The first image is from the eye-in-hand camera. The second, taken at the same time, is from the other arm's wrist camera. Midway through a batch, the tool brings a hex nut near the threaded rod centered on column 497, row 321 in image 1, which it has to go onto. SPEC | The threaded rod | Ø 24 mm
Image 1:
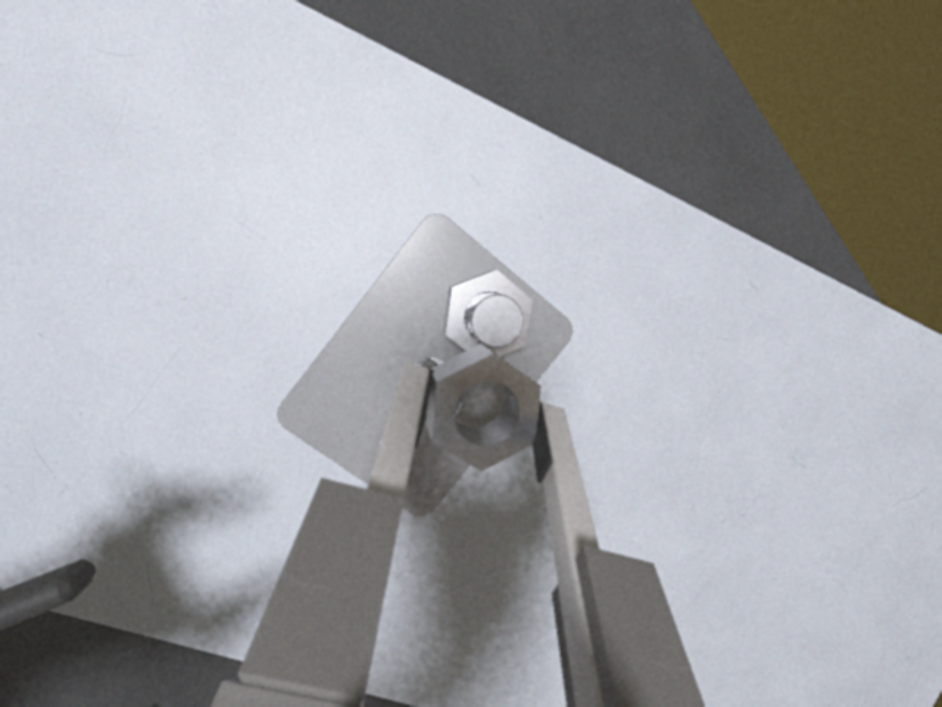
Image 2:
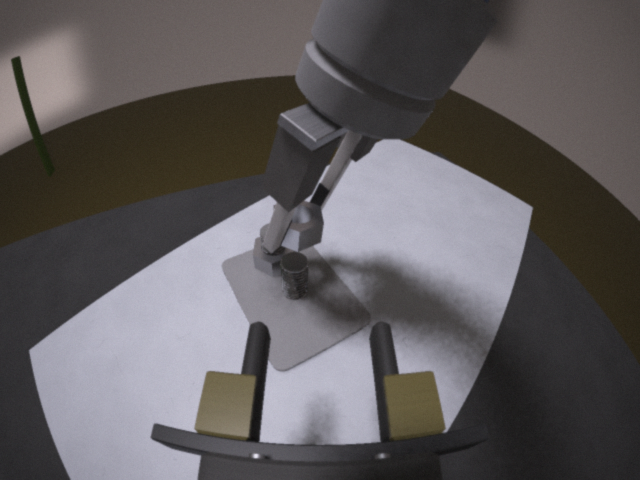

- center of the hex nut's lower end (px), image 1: x=475, y=398
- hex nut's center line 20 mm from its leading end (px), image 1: x=487, y=413
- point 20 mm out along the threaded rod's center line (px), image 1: x=507, y=325
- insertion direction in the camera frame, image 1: [-0.13, -0.15, 0.98]
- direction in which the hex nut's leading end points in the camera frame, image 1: [-0.19, -0.19, 0.96]
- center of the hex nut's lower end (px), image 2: x=296, y=233
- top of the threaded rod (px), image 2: x=272, y=230
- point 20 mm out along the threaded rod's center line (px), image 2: x=270, y=213
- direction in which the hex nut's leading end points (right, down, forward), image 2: [-0.11, 0.74, 0.66]
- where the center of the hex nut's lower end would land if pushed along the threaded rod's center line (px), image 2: x=296, y=247
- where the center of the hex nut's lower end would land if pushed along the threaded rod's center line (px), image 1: x=470, y=388

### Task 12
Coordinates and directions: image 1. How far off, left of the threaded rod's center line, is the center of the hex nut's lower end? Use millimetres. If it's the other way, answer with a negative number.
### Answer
+11.7

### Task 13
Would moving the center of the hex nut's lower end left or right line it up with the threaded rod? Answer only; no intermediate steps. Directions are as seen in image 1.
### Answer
right

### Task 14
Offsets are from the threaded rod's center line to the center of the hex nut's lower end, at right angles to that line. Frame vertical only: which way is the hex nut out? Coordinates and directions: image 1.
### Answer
Toward the bottom

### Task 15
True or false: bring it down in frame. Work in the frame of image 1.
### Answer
False

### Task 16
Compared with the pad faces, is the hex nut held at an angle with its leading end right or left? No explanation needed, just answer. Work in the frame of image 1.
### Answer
left

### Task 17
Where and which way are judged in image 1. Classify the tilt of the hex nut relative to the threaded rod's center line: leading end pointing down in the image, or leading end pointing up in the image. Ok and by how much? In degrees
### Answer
up, 2°

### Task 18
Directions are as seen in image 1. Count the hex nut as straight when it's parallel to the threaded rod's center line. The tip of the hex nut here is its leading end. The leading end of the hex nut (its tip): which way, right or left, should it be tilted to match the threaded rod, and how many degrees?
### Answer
Right, 4°

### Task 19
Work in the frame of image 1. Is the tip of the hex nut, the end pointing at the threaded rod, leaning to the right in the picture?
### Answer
No
